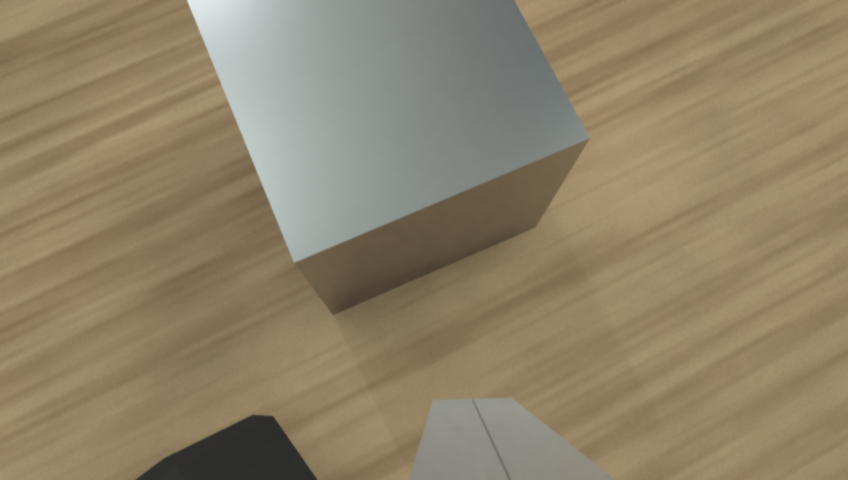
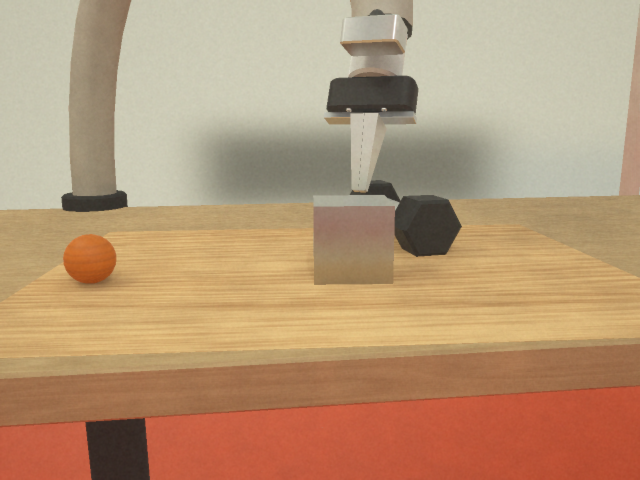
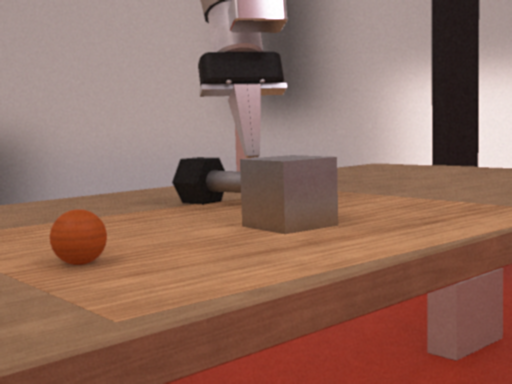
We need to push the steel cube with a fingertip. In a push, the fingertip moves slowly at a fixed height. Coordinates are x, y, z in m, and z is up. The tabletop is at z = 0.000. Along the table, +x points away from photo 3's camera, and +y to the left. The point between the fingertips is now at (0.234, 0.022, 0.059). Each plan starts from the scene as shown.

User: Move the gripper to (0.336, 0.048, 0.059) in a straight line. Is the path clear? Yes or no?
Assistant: Yes

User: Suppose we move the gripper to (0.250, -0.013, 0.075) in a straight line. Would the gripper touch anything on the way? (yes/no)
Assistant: no

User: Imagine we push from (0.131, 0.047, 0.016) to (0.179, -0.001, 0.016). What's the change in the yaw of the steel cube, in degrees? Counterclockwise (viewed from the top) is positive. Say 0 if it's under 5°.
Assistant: -50

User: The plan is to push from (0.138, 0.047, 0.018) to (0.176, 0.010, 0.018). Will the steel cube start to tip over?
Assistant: No.

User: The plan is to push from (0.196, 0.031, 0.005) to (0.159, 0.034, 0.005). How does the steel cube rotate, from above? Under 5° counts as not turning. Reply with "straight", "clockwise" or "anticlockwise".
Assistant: anticlockwise

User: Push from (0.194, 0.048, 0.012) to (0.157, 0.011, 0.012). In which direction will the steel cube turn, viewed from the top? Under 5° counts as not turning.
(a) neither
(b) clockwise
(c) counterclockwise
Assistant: c

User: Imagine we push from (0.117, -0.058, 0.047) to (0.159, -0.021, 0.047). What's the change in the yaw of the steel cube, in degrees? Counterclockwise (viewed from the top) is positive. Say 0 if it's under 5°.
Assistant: 0

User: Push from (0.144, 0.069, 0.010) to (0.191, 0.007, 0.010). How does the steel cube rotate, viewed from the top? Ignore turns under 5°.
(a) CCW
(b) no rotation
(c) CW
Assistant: c

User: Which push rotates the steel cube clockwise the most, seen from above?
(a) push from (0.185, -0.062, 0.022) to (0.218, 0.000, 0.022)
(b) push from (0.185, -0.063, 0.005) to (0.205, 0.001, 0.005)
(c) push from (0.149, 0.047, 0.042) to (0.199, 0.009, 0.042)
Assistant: (c)
